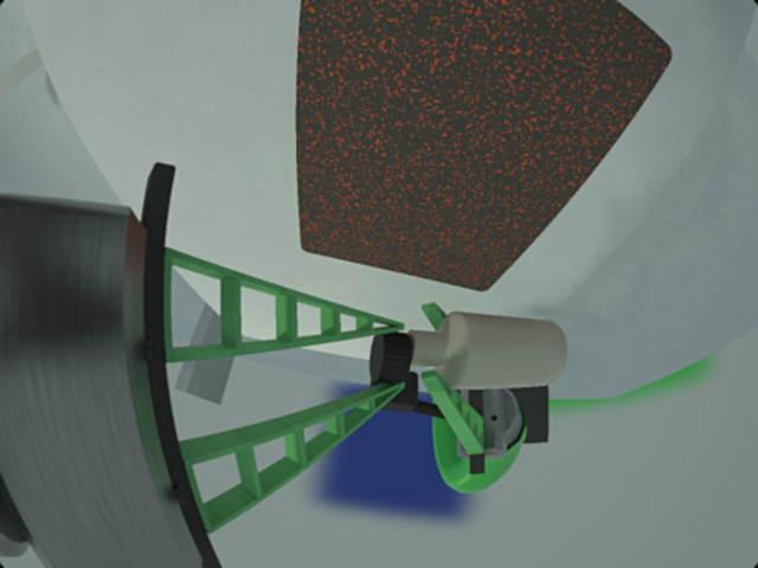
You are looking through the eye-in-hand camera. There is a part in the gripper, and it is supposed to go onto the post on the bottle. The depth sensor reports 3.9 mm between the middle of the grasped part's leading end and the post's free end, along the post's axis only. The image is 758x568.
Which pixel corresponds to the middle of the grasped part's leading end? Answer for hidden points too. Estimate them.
(402, 358)
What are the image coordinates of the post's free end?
(408, 347)
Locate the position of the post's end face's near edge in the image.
(414, 347)
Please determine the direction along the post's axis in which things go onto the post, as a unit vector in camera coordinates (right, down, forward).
[0.98, 0.12, 0.18]
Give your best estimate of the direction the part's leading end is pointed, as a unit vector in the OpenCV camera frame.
[0.96, 0.16, 0.24]
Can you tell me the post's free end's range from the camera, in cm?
14.4 cm
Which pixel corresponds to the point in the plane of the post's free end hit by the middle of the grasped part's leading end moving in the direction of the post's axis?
(409, 358)
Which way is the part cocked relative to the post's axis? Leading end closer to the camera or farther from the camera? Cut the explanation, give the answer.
Farther
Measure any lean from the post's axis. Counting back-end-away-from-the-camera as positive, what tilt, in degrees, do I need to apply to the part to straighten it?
4 degrees
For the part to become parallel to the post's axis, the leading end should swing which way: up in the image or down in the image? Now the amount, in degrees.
Up, 2 degrees
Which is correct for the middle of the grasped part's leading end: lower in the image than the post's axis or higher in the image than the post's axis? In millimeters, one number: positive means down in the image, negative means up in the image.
5.3
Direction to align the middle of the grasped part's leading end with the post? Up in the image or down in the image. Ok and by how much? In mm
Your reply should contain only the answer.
Up, 5.3 mm
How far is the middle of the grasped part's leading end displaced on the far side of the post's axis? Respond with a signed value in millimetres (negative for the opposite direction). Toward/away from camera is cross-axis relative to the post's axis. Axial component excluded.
-3.6
